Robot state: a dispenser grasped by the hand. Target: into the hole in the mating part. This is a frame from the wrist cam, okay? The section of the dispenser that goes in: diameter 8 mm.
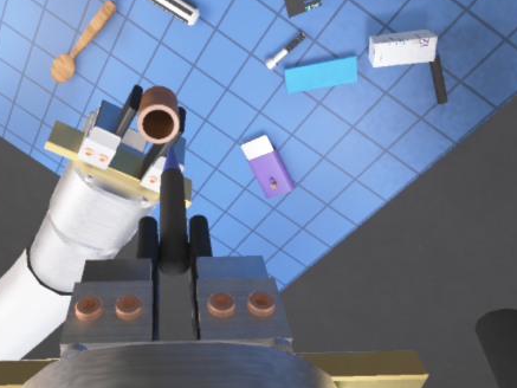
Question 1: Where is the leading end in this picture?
(171, 147)
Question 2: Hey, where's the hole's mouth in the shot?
(158, 124)
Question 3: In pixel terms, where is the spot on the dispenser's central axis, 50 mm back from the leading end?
(173, 219)
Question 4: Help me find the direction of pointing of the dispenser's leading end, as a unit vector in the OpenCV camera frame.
[-0.01, -0.58, 0.82]
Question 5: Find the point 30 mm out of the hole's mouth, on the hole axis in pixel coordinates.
(157, 154)
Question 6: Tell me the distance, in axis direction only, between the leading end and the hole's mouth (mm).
29 mm
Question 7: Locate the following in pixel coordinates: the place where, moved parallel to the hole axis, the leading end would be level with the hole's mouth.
(170, 119)
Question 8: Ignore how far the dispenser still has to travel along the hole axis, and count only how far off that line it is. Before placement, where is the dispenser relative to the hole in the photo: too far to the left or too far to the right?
It's too far to the right.
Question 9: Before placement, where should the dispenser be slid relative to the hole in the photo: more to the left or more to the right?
It should be slid more to the left.
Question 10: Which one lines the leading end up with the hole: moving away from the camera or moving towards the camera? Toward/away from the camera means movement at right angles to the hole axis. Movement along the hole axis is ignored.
away
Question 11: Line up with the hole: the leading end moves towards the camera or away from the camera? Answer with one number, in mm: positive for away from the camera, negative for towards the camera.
3
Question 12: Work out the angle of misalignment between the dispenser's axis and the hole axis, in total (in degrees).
0°
